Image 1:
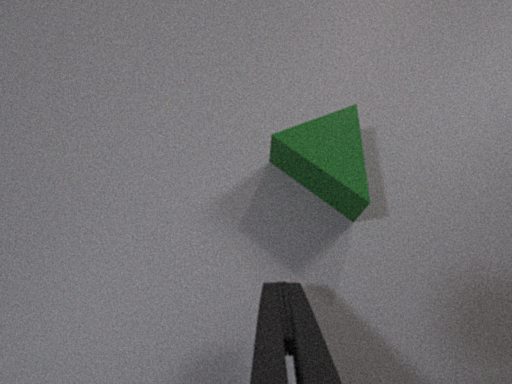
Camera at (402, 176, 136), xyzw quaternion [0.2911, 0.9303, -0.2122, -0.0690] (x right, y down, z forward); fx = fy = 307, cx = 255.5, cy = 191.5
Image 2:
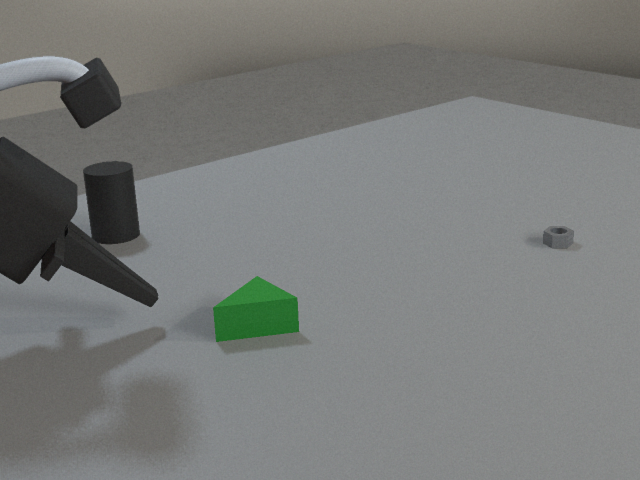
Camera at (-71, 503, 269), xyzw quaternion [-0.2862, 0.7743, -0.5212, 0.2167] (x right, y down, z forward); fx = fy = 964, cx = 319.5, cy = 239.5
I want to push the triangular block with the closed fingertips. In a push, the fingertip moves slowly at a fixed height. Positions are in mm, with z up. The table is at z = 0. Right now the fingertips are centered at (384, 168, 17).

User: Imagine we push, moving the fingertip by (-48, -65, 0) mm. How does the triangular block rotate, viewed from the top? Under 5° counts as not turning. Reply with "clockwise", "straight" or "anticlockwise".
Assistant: clockwise

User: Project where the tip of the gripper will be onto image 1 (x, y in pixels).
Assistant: (279, 117)
